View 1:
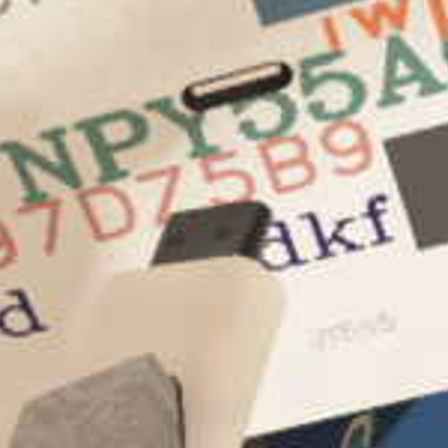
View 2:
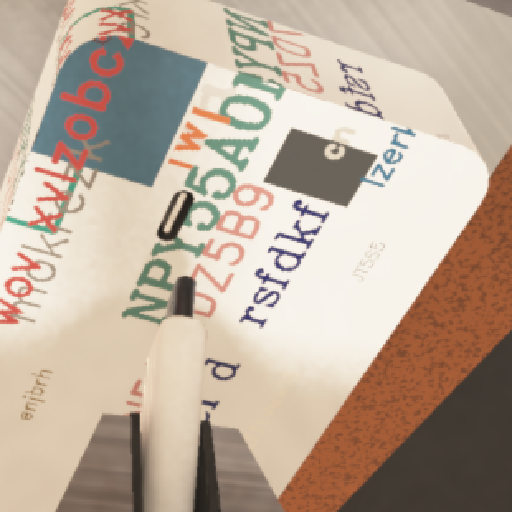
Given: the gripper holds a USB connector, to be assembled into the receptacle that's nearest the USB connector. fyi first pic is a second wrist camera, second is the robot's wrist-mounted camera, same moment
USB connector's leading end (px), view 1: x=220, y=215
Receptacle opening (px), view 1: x=237, y=86
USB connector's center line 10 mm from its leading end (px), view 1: x=180, y=324
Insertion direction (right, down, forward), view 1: [0.00, -0.56, 0.83]
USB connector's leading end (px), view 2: x=181, y=292
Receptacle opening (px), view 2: x=175, y=216
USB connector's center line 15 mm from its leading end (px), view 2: x=170, y=405
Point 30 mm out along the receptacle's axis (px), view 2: x=188, y=381
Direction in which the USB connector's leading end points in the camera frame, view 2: [0.12, -0.79, 0.60]
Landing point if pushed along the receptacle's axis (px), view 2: x=176, y=233
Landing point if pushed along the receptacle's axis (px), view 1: x=209, y=107
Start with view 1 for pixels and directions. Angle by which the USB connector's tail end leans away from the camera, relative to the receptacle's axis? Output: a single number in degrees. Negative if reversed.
3.8
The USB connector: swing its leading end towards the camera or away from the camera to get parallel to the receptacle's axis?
Away
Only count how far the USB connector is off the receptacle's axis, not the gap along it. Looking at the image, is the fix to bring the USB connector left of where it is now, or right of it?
The fix is to bring it right.
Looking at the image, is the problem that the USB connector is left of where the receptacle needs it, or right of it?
It's left of it.
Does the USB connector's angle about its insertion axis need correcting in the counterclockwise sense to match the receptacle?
No.
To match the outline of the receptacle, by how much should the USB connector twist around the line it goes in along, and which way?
Clockwise, 10.4°.
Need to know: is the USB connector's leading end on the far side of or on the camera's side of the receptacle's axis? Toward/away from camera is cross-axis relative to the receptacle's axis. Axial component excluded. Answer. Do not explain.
Far side
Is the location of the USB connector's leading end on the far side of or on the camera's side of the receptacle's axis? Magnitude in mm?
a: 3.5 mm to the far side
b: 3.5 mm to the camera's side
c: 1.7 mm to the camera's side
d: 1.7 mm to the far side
d
